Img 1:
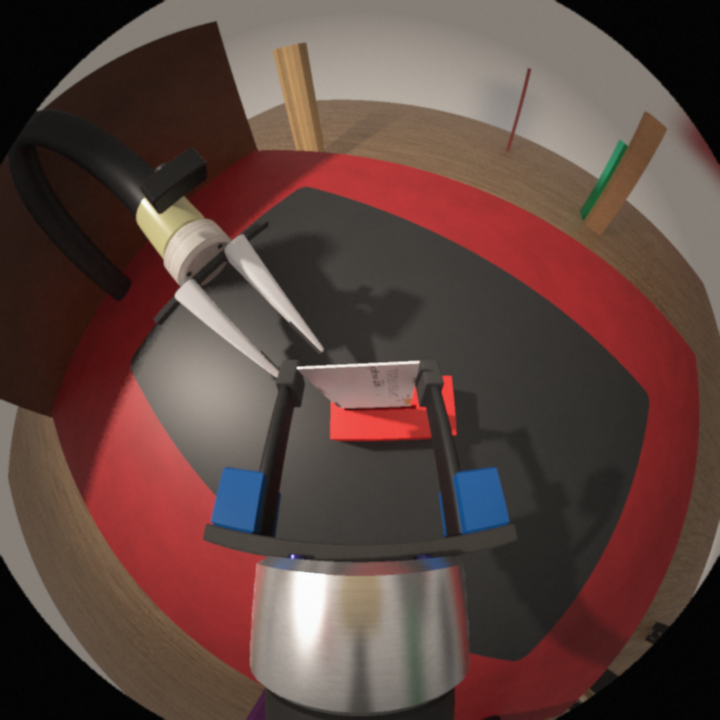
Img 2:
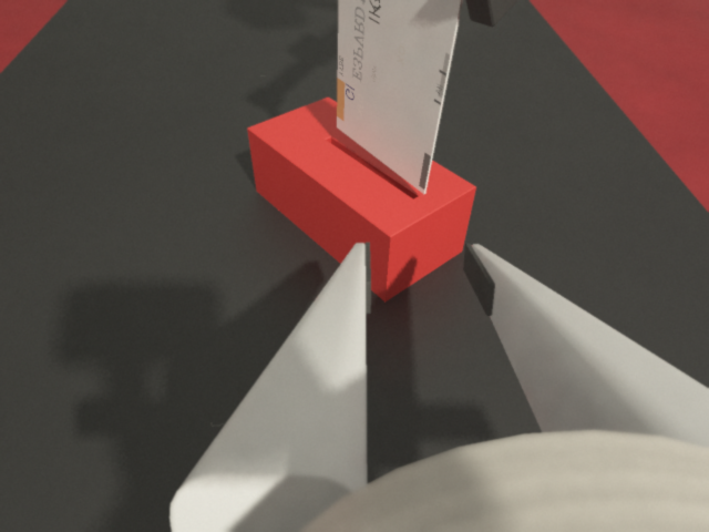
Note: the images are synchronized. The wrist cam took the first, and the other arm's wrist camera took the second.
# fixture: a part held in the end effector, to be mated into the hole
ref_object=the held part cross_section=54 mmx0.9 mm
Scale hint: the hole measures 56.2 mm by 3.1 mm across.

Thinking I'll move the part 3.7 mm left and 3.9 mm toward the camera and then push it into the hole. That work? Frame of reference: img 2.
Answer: Not yet. That move goes the wrong way. Tilt the part's rear end 5° away from the camera, pivoting on its tip. Shift the part 3.7 mm left and 3.9 mm away from the camera. Then push it straight in.
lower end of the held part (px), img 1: [374, 406]
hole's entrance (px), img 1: [381, 407]
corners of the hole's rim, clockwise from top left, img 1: [344, 406], [417, 404], [417, 408], [344, 410]
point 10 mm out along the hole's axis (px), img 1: [381, 405]
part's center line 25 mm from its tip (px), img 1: [370, 398]
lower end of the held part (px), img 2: [378, 158]
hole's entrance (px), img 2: [369, 165]
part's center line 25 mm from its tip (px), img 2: [383, 105]
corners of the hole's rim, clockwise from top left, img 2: [325, 138], [331, 136], [418, 195], [413, 198]
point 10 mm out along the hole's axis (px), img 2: [370, 144]
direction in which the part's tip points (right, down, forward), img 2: [-0.04, 0.64, 0.77]
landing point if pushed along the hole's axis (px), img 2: [377, 170]
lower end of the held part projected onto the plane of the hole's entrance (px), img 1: [374, 408]
